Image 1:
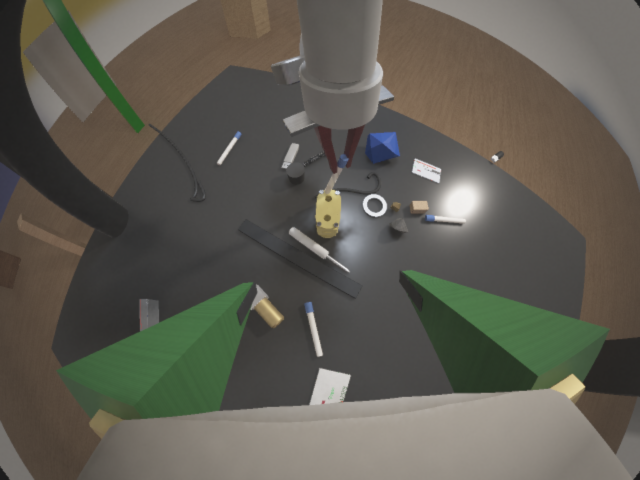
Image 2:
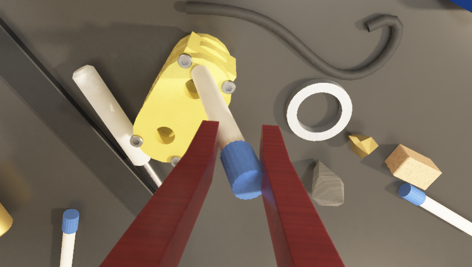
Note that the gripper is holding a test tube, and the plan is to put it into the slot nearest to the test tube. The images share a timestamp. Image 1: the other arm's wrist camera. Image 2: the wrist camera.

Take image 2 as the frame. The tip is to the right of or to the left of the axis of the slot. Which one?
Right

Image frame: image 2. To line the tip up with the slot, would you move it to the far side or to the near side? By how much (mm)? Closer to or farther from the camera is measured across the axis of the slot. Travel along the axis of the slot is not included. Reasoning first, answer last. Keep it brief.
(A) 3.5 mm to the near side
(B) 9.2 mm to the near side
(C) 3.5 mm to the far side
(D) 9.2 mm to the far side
Image 2: tip at (200, 72), slot at (194, 89)
Image 1: tip at (327, 191), slot at (328, 198)
Let g be the gap along the axis, d the offset away from image 2's camera, and s the offset to the right in image 2
s ≈ 0.8 mm
In image 2 it looks -7.4 mm out along the axis: 0.4 g + 0.92 d - 0.01 s = -7.4
In image 1 it looks 9.2 mm out along the axis: 0.46 g - 0.84 d + 0.3 s = 9.2
Solving: g = 2.7 mm, d = -9.2 mm
So: D

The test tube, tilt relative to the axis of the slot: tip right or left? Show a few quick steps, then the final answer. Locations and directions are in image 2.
Tip at (200, 72)
50 mm back along its center line: (227, 134)
If it were straight, that would be at (188, 129)
The difference has a component of 39.9 px right
At about 3.18 px/mm, that's 39.9 / 3.18 = 12.5 mm
Its tail end leans asin(12.5 / 50) = 14° that way, so its tip points left
So: Left
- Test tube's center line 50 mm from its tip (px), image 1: (338, 170)
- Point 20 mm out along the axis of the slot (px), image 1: (328, 191)
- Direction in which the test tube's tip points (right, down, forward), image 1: [-0.24, 0.36, 0.90]
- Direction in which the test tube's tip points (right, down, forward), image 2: [-0.26, -0.53, 0.81]
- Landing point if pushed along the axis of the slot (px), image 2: (200, 70)
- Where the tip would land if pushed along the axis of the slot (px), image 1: (327, 192)
